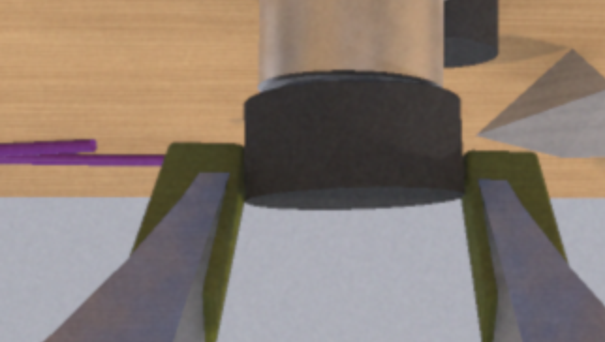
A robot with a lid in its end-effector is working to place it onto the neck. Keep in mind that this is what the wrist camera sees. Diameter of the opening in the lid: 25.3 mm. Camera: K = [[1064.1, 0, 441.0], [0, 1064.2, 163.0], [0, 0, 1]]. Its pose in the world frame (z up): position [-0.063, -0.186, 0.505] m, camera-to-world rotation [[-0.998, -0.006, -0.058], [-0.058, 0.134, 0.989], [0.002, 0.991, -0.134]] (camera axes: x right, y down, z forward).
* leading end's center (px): (353, 102)
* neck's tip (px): (351, 93)
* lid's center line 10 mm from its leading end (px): (355, 178)
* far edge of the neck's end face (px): (351, 110)
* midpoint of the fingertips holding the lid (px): (355, 170)
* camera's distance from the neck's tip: 14.2 cm
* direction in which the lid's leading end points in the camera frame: [-0.04, -0.99, 0.13]
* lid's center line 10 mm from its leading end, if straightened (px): (352, 178)

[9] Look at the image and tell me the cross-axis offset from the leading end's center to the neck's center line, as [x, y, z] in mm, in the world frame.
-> [0.3, 3.1, 0.0]

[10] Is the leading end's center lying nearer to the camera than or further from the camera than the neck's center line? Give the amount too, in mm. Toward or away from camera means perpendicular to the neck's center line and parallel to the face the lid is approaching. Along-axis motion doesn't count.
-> 3 mm nearer

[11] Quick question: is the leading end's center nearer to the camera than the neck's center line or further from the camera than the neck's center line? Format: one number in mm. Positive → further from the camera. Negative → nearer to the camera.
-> -3

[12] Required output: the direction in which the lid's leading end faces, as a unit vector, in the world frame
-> [0.04, 0.00, -1.00]

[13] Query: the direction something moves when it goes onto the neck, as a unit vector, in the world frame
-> [0.00, 0.00, -1.00]
